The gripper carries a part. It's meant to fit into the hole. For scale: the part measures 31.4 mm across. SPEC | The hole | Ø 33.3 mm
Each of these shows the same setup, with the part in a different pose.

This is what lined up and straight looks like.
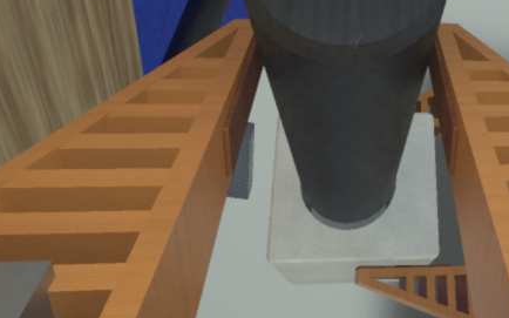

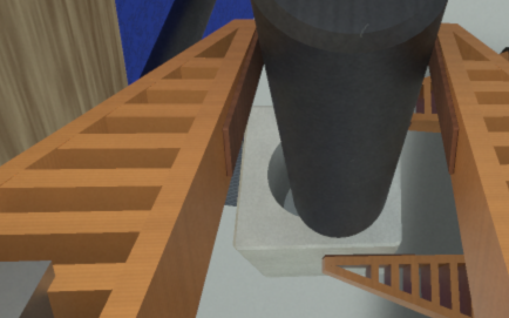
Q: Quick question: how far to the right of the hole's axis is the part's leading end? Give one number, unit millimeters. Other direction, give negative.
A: 9.9
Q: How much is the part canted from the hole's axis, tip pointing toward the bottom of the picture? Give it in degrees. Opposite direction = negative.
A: 1.9
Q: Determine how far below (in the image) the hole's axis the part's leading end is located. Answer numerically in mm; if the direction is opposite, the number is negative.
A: 9.6
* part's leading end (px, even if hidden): (340, 190)

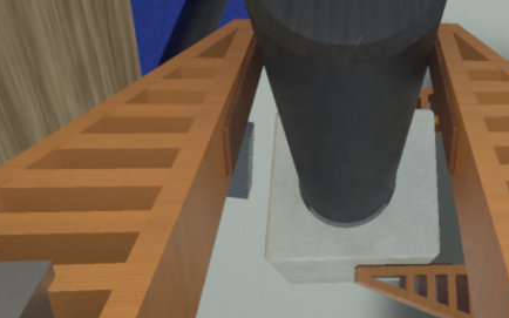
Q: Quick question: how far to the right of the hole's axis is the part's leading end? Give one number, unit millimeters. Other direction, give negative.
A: 0.0
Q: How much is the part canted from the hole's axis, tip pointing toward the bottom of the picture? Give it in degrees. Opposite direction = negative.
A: 0.0
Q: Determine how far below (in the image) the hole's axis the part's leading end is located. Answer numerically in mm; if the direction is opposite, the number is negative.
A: 0.0
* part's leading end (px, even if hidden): (347, 176)

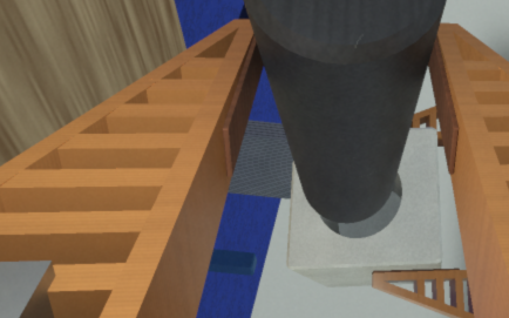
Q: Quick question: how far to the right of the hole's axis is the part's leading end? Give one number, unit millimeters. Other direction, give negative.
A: -0.5
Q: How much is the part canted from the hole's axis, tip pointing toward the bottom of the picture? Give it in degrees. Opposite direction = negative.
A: 0.2
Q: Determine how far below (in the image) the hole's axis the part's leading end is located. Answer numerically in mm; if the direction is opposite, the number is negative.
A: 0.4
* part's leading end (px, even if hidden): (348, 176)

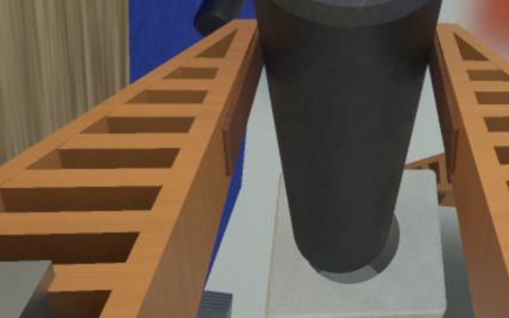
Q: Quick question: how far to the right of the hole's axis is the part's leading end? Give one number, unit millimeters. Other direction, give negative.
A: -3.2
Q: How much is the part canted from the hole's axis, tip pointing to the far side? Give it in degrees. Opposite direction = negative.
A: 6.4
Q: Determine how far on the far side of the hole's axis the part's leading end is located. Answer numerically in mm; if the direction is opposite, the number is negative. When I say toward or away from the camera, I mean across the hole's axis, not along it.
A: -1.5
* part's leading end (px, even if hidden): (342, 224)

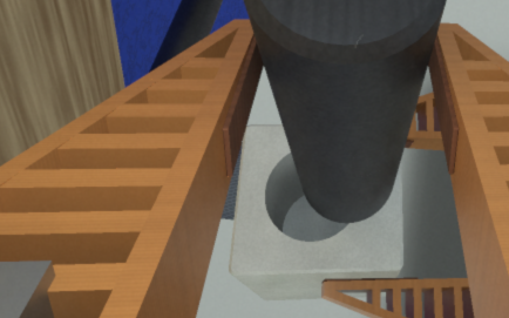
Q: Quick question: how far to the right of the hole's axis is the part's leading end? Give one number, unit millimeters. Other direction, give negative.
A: 11.9
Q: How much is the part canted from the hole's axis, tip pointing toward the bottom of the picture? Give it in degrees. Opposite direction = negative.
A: -1.9
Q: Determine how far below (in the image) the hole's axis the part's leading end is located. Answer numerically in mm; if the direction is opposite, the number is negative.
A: -3.4
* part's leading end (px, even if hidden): (348, 176)

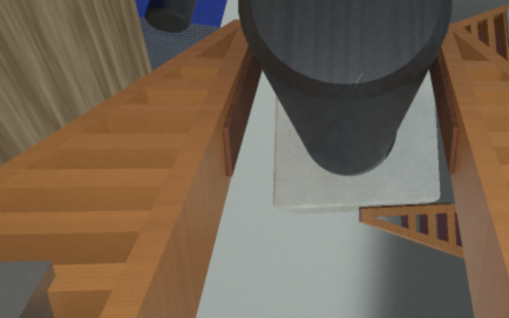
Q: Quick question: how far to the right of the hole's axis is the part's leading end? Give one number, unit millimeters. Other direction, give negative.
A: -0.7
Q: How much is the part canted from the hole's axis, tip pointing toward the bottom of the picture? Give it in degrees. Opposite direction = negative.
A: 0.0
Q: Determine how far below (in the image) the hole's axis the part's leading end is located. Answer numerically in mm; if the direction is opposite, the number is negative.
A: 0.6
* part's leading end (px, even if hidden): (348, 129)
